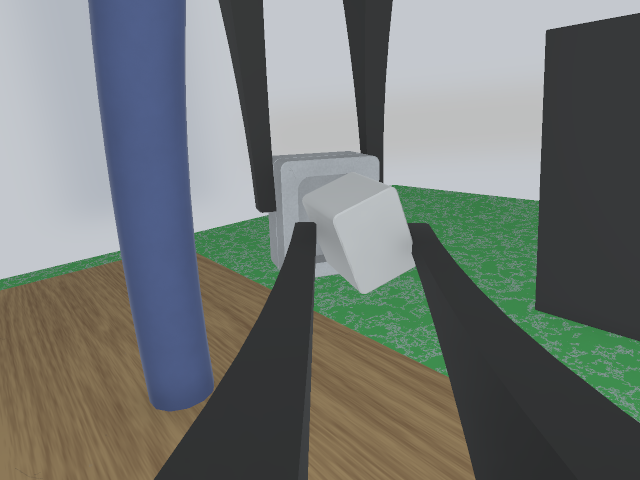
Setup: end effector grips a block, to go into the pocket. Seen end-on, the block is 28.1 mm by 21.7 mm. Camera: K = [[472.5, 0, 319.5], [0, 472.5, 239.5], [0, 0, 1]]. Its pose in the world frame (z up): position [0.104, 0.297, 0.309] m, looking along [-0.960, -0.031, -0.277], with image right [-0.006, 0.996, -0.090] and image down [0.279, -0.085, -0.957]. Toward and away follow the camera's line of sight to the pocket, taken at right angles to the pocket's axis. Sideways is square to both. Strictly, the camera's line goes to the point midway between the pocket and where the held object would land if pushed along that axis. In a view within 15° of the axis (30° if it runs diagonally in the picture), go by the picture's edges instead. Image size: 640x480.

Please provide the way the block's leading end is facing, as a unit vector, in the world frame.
[-0.93, -0.36, 0.06]
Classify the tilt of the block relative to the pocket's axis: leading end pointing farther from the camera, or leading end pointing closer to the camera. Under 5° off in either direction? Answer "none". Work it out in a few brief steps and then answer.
If it were straight, the block would be seen about 26° from end-on
It's seen about 28° from end-on
Its tail end leans 28 - 26 = 2° farther from the camera, so its leading end points closer to the camera
Final answer: none
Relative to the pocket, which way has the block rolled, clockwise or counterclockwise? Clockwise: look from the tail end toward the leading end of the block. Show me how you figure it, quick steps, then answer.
Across its leading end, its midline runs from [315, 232] to [366, 205]
Matched to the pocket, that would run from [313, 222] to [368, 215]
So it's rolled about 21° counterclockwise
Final answer: Counterclockwise
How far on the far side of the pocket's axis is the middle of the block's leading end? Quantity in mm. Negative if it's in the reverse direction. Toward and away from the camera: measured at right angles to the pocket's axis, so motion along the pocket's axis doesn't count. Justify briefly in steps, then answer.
Leading end at [341, 218], pocket at [333, 218]
Gap along the axis ≈ 18.0 mm
Pushed straight in, it lands at [323, 209]
Its miss has a component of 13.3 px closer to the camera
Scale that way ≈ 2.35 px/mm
Offset = 13.3 / 2.35 = 5.7 mm
Final answer: -5.7
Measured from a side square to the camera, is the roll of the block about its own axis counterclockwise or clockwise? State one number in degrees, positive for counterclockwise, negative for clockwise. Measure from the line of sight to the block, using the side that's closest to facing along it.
-34
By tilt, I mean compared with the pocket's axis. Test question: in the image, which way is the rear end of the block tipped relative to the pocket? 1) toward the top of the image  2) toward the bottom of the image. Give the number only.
2
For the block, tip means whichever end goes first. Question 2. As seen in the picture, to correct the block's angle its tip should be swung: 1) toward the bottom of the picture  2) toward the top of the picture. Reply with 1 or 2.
1
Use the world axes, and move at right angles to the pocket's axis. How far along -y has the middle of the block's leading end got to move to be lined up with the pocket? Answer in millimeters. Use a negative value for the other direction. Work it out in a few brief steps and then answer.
Move down in the image ≈ 1.5 mm, along [0.19, -0.56, -0.80]
Move farther from the camera ≈ 5.7 mm, along [-0.29, 0.75, -0.60]
y: 1.5 × -0.56 + 5.7 × 0.75 = 3.4 mm
Final answer: -3.4
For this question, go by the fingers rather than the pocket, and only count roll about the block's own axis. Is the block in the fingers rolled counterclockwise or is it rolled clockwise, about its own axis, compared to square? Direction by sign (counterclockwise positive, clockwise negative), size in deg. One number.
22
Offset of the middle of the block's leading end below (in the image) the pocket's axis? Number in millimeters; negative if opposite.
-1.5
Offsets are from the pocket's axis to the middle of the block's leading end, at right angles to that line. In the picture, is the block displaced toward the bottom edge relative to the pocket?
No
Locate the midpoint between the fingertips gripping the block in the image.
[361, 228]
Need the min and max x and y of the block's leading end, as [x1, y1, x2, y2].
[301, 171, 377, 264]
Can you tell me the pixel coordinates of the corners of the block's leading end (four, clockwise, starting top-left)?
[301, 197], [354, 171], [377, 238], [328, 264]
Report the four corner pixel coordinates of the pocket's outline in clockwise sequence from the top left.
[297, 177], [365, 172], [365, 256], [300, 265]
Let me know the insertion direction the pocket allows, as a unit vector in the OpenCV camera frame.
[-0.34, -0.25, 0.90]
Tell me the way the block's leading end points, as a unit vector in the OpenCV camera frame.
[-0.36, -0.29, 0.89]
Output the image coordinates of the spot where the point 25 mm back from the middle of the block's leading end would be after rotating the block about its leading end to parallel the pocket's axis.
[373, 236]
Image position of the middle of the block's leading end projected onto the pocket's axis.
[351, 229]
